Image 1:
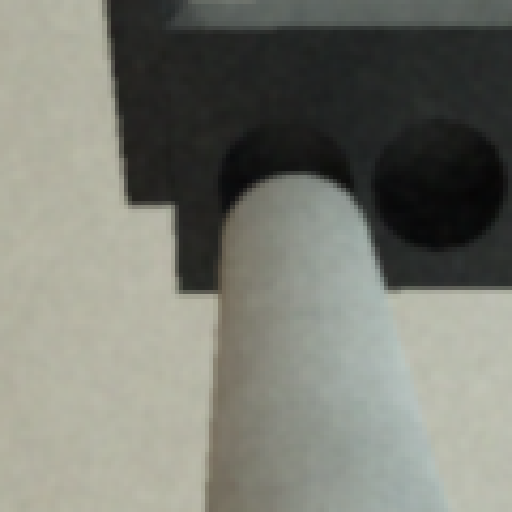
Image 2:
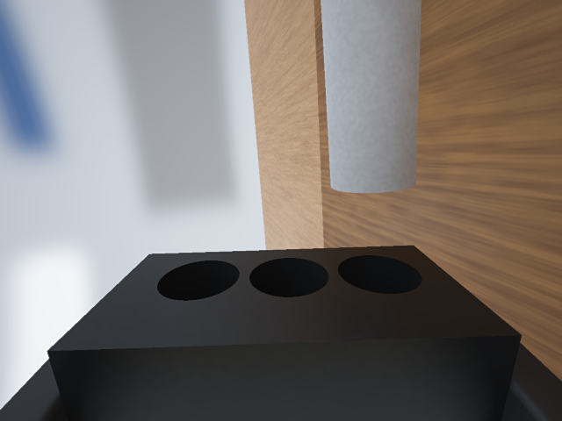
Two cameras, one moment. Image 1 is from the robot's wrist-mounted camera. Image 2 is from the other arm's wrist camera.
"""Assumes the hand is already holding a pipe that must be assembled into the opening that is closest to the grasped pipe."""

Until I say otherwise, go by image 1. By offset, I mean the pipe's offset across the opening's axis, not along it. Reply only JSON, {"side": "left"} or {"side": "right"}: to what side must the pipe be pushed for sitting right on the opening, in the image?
{"side": "left"}

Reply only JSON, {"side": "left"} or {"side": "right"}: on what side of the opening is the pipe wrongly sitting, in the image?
{"side": "right"}

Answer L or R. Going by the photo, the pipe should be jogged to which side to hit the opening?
L

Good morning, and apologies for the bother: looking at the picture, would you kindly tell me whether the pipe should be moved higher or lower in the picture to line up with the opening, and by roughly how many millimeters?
Higher, by 1.7 mm

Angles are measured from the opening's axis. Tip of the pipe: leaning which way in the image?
Left

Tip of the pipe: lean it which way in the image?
Right
